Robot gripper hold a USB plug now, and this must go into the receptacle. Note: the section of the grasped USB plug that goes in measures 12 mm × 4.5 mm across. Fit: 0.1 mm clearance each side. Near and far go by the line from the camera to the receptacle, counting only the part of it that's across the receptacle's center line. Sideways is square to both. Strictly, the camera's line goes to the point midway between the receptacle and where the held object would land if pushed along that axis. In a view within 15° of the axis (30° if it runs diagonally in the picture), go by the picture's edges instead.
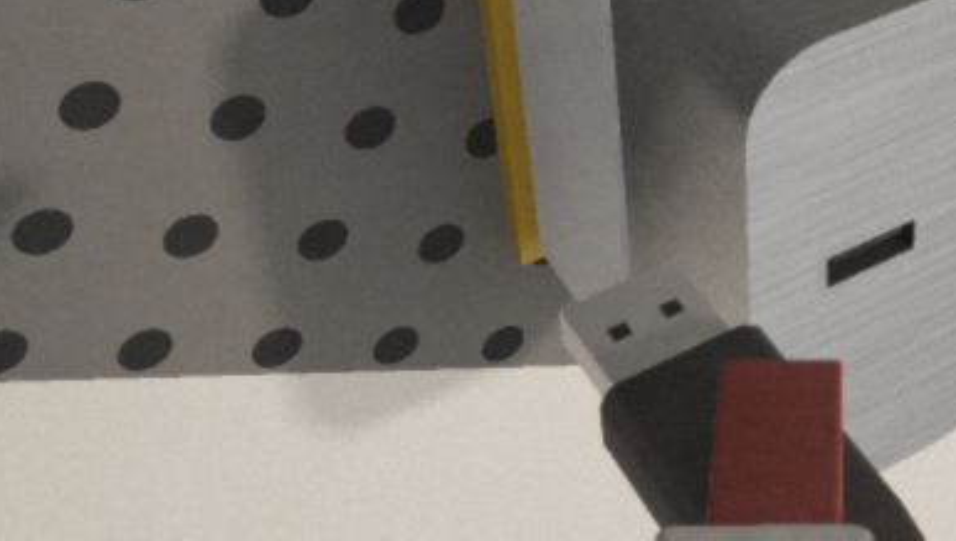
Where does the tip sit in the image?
(618, 298)
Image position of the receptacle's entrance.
(871, 253)
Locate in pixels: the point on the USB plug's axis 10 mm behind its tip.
(669, 367)
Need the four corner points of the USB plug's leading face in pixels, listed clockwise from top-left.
(557, 307), (674, 256), (676, 290), (561, 342)
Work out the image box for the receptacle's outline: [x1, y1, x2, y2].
[825, 218, 915, 289]
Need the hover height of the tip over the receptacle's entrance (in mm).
11
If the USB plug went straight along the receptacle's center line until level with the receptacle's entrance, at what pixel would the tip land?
(568, 231)
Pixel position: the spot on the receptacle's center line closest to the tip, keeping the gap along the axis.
(924, 310)
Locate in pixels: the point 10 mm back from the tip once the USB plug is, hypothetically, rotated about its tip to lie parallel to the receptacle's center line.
(669, 367)
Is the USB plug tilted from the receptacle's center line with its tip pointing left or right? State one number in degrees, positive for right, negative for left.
0
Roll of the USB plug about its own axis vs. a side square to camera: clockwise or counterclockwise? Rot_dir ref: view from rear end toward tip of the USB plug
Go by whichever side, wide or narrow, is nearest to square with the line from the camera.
clockwise
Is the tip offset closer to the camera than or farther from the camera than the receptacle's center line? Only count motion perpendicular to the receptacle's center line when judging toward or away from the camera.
closer
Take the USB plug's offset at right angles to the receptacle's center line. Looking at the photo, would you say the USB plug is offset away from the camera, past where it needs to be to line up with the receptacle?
No
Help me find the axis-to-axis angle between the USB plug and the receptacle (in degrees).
0
